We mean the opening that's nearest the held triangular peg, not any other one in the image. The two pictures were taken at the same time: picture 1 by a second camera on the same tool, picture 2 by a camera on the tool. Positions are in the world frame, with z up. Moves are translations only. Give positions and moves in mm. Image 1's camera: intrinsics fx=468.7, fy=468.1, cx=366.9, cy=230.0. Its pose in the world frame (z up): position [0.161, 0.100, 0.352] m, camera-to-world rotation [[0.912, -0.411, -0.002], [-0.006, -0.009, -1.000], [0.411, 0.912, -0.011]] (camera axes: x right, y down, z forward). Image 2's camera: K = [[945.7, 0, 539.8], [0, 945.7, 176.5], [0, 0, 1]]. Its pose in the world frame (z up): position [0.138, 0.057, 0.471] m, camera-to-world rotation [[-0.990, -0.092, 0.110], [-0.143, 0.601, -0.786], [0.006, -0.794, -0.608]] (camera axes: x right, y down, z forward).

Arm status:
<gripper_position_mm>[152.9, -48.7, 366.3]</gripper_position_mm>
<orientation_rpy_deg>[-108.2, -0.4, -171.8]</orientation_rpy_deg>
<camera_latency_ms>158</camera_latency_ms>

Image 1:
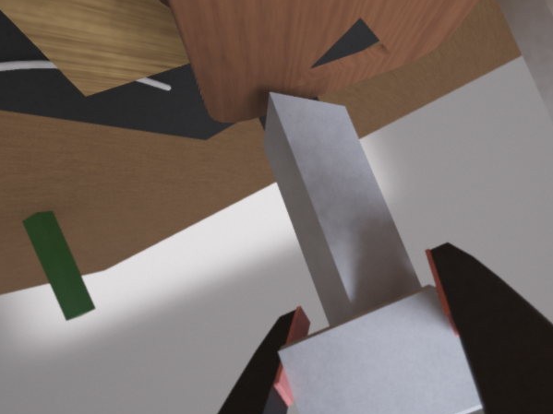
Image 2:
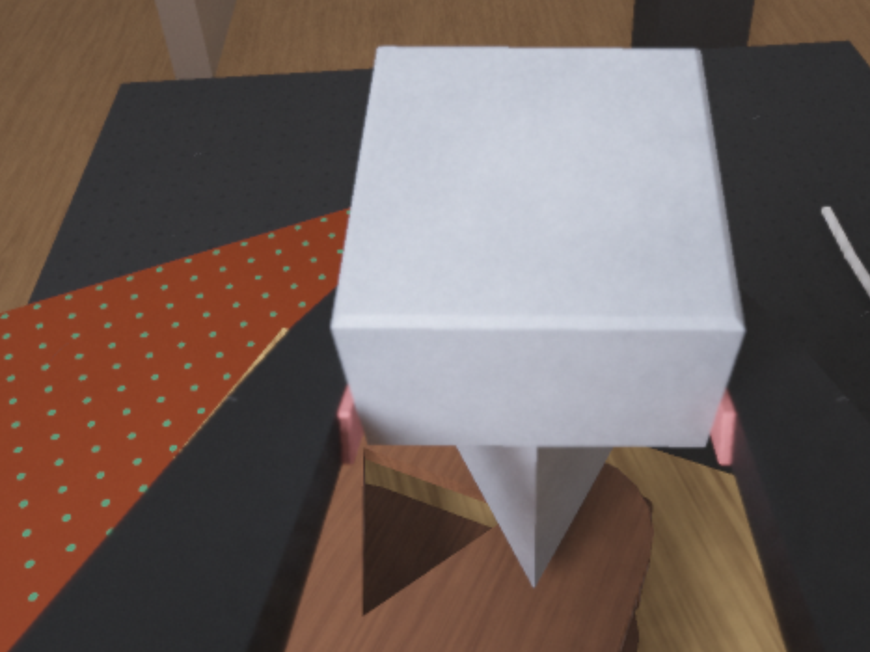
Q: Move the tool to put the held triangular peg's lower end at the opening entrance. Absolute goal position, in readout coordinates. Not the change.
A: [176.8, -45.1, 357.3]
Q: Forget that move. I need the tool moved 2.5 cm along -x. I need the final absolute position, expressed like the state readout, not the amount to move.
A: [127.9, -48.7, 366.3]
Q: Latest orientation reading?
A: [-108.2, -0.4, -171.8]
